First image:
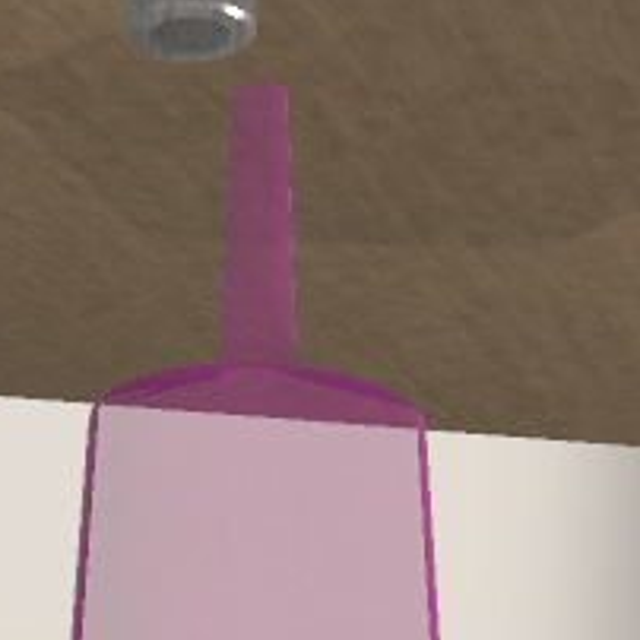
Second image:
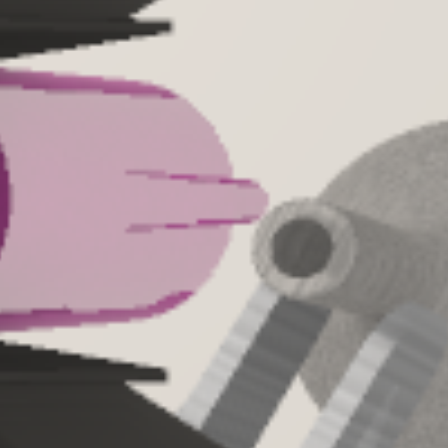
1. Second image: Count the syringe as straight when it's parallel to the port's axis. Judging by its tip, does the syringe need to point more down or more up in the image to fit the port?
down

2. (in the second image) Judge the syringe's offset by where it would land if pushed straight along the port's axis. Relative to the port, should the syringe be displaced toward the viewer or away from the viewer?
Toward the viewer

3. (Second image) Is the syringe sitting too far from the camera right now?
Yes

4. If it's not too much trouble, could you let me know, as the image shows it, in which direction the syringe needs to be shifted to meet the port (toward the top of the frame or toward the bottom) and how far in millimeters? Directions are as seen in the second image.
Toward the bottom of the frame, 3 mm
